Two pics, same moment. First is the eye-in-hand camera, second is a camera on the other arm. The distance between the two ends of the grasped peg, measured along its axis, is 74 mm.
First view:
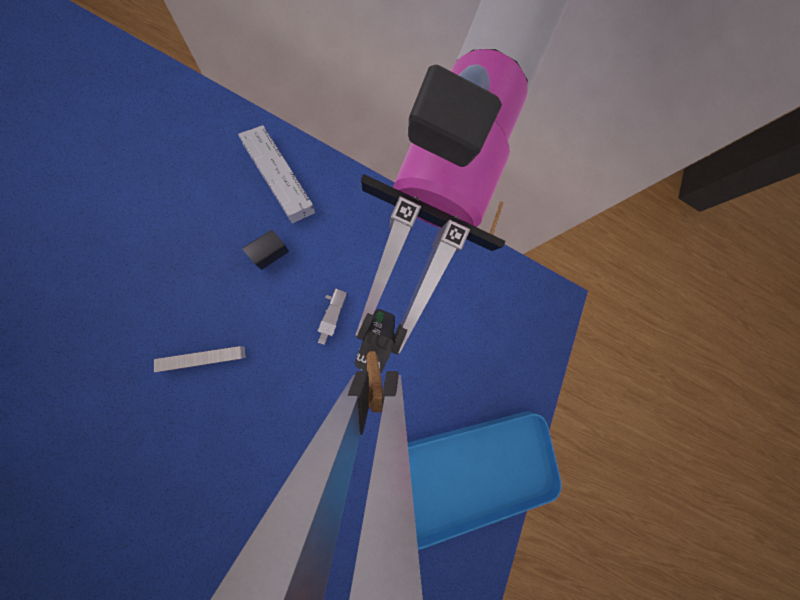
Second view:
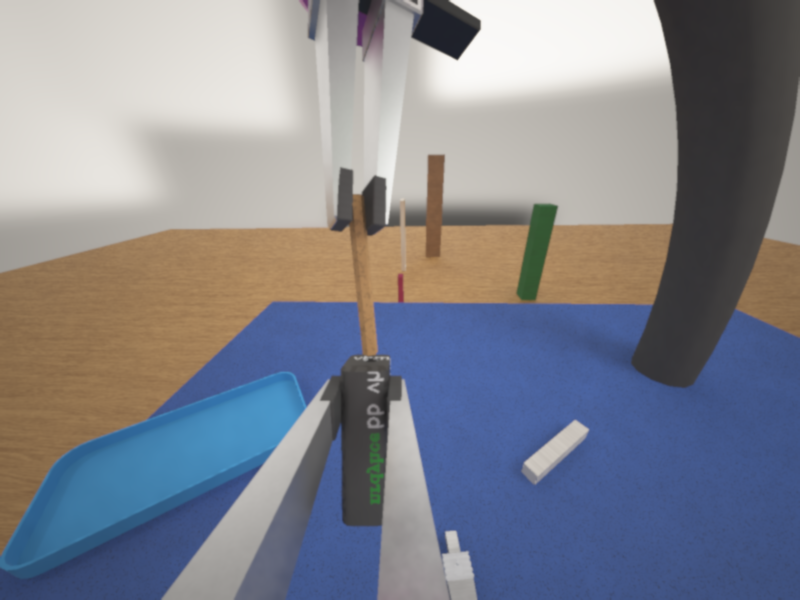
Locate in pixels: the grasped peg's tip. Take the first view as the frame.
[371, 355]
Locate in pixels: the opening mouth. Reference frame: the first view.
[370, 357]
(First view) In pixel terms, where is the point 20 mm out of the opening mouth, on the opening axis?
[367, 370]
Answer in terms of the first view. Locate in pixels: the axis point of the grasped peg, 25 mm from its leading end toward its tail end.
[373, 367]
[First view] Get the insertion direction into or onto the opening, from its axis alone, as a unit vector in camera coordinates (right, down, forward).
[-0.01, -0.21, 0.98]
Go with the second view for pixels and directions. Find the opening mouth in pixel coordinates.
[371, 359]
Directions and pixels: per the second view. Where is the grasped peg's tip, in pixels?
[370, 353]
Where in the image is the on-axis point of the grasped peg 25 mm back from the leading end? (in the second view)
[365, 304]
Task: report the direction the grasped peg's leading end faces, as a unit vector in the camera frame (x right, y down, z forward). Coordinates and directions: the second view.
[0.07, 0.98, 0.20]
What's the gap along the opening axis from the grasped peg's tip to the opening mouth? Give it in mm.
4.2 mm
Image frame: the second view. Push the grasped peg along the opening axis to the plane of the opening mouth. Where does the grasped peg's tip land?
[370, 361]
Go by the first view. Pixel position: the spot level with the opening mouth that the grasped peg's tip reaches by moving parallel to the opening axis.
[372, 353]
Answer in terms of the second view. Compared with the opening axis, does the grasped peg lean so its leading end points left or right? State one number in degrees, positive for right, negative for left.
5
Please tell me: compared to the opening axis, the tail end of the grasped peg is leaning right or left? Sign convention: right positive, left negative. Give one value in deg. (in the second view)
-5
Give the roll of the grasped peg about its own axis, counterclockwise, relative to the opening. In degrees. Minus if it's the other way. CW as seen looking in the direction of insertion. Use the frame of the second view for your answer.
19
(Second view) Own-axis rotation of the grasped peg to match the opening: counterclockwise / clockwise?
clockwise
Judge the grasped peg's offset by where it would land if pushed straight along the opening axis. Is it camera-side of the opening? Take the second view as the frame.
Yes.
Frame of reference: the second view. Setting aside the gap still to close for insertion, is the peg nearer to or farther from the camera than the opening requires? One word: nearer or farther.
nearer
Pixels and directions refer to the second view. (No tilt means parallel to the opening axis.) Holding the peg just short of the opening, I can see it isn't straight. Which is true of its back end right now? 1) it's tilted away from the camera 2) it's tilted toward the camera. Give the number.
2
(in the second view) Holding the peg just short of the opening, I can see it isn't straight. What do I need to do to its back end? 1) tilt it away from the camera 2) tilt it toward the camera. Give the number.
1
